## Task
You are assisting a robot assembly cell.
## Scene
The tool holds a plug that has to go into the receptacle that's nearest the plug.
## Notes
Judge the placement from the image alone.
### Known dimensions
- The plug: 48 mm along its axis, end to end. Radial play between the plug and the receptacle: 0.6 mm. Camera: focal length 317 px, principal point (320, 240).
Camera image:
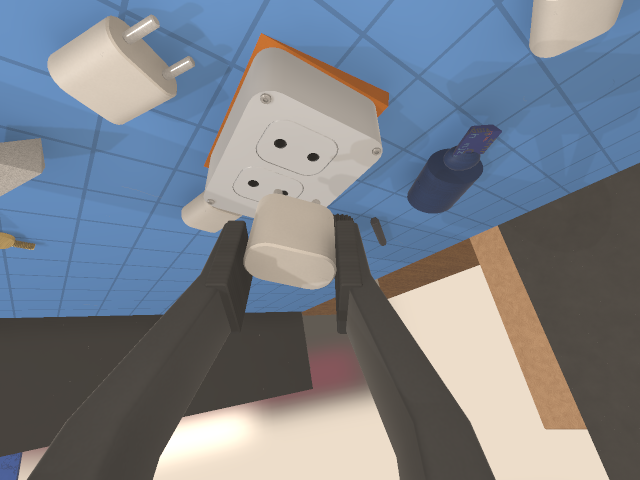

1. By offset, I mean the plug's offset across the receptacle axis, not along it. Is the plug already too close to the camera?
No
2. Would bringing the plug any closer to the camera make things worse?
No
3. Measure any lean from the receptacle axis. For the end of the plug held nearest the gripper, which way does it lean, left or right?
left
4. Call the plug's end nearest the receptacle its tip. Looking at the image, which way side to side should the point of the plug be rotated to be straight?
Left
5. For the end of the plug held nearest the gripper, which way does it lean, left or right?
left
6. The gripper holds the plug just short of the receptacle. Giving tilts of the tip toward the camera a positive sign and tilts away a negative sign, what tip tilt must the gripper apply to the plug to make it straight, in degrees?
+21°
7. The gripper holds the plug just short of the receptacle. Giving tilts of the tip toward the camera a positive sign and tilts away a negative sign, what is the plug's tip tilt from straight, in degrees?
-21°
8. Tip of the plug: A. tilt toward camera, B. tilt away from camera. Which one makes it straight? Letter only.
A
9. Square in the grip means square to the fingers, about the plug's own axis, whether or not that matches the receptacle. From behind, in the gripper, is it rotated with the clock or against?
with
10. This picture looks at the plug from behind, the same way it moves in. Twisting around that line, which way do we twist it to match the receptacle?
Clockwise.
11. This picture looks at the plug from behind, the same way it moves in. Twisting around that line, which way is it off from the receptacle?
Counterclockwise.
